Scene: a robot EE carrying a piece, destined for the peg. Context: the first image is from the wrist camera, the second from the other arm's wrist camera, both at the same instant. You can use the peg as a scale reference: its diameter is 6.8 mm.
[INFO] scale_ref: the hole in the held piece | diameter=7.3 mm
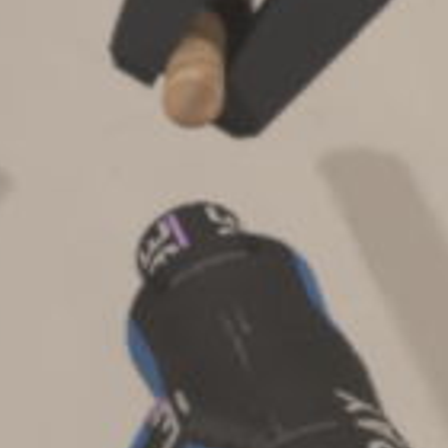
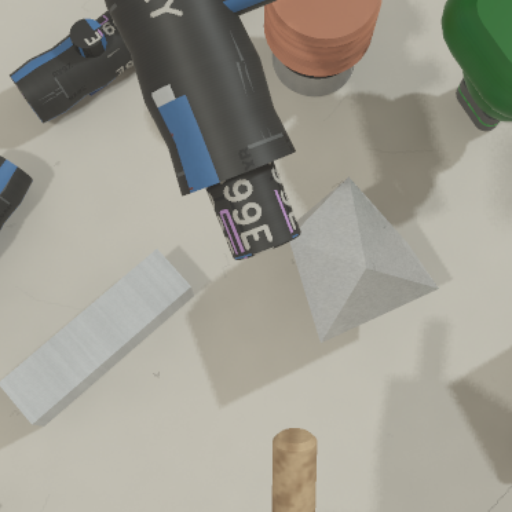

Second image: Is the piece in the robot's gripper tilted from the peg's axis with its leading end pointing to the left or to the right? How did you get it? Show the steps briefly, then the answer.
Leading end at [268, 247]
30 mm back along its center line: [195, 63]
If it were straight, that would be at [270, 49]
The difference has a component of 76.1 px to the left
At about 6.73 px/mm, that's 76.1 / 6.73 = 11.3 mm
Its back end leans asin(11.3 / 30) = 22° that way, so its leading end points to the right
Final answer: Right

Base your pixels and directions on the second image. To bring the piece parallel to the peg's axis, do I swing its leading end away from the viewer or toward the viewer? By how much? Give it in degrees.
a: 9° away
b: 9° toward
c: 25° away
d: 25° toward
a

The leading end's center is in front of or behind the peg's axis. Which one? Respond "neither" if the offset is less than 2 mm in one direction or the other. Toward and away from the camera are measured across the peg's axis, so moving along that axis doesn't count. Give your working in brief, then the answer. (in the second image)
Leading end at [268, 247], peg at [295, 435]
Gap along the axis ≈ 27.4 mm
Pushed straight on, it lands at [266, 410]
Its miss has a component of 24.3 px away from the viewer
Scale that way ≈ 2.92 px/mm
Offset = 24.3 / 2.92 = 8.3 mm
Final answer: Behind

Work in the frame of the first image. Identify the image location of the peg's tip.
[192, 100]

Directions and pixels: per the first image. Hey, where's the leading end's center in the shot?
[190, 249]

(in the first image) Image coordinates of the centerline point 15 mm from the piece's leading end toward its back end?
[232, 335]

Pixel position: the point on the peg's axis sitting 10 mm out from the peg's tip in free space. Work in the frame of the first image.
[190, 118]

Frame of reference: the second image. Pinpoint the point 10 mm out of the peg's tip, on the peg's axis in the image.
[296, 374]

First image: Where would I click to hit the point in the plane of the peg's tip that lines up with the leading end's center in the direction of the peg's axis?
[196, 183]

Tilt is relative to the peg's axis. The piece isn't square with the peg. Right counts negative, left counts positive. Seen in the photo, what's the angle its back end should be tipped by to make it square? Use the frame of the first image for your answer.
16°

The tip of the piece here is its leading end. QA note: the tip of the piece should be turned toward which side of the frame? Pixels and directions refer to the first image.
Right
